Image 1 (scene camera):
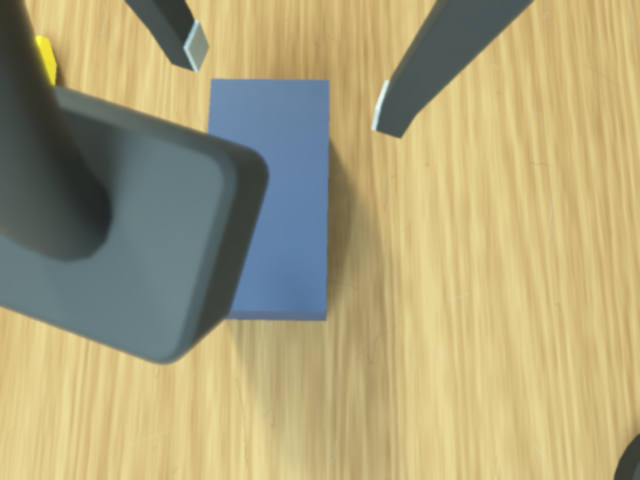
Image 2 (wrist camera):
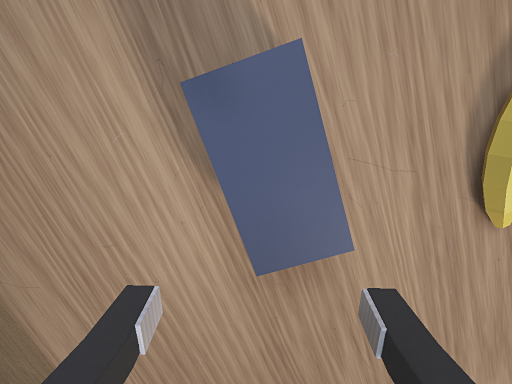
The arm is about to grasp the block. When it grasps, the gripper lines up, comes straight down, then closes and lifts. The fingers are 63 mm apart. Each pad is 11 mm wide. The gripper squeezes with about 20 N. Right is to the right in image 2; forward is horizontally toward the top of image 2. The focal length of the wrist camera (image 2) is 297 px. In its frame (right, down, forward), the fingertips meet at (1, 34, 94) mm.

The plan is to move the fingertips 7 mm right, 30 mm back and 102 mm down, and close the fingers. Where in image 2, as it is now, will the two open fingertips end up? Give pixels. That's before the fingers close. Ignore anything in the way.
(224, 230) and (317, 231)

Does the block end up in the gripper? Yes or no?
No
